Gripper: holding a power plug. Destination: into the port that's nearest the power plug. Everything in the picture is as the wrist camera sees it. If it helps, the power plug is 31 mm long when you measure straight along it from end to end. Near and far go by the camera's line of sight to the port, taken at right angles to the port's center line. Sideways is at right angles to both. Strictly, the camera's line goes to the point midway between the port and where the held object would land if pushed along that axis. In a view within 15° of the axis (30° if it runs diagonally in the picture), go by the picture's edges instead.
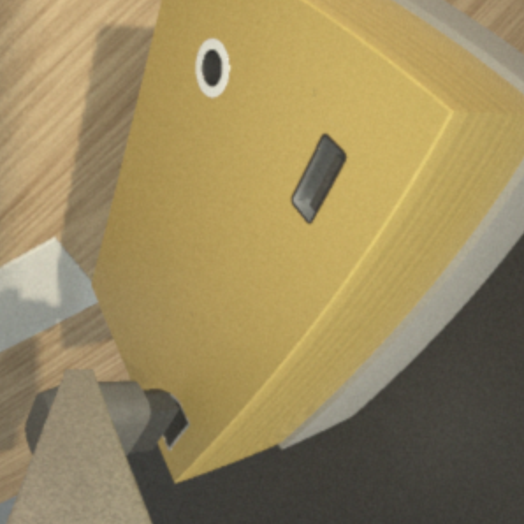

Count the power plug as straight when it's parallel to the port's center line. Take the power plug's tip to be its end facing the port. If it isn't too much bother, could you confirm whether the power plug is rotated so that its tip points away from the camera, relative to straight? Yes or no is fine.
Yes
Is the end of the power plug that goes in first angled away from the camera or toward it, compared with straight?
away
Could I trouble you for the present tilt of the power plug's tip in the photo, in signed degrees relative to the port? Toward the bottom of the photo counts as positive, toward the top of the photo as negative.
+9°
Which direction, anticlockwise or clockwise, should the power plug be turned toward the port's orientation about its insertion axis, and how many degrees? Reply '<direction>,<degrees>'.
clockwise,13
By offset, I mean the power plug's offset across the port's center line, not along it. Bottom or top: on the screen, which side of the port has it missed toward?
top
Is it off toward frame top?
Yes
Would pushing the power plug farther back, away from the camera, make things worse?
No
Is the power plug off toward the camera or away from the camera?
toward the camera
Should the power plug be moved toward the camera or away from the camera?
away from the camera
